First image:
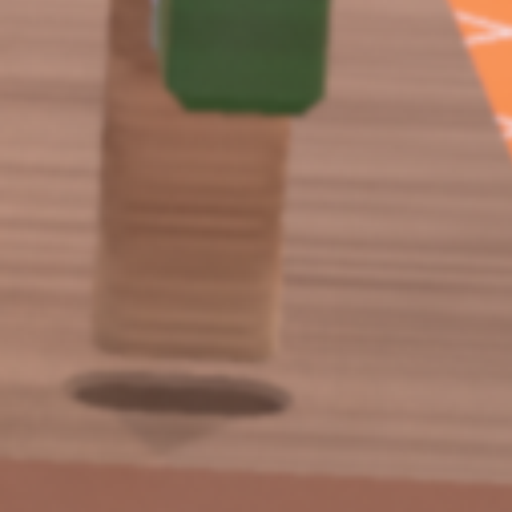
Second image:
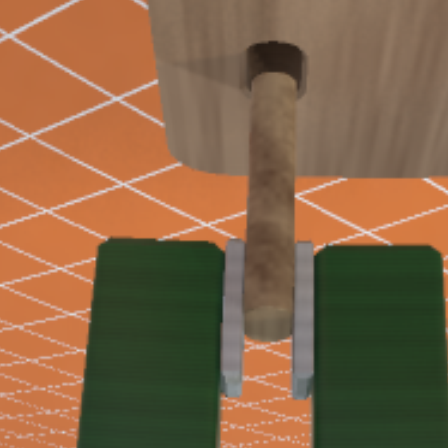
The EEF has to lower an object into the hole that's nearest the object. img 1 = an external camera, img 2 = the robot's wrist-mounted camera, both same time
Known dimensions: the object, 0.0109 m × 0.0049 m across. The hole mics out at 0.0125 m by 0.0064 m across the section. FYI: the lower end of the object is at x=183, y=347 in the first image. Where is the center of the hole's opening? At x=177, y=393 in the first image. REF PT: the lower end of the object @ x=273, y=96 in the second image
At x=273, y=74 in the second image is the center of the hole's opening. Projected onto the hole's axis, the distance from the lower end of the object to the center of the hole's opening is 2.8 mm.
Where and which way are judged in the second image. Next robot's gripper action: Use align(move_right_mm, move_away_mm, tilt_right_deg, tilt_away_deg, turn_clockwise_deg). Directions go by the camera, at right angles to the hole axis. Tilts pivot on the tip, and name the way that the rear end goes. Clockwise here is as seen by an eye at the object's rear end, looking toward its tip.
align(-0.1, -0.2, 0, 0, 0)
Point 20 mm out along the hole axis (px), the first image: x=196, y=61
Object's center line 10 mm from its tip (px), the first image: x=193, y=182
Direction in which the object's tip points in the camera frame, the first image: [-0.04, 0.99, 0.14]
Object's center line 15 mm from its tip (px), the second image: x=270, y=219
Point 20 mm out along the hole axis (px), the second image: x=269, y=237
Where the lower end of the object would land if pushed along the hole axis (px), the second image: x=274, y=75
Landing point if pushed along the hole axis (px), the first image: x=181, y=393
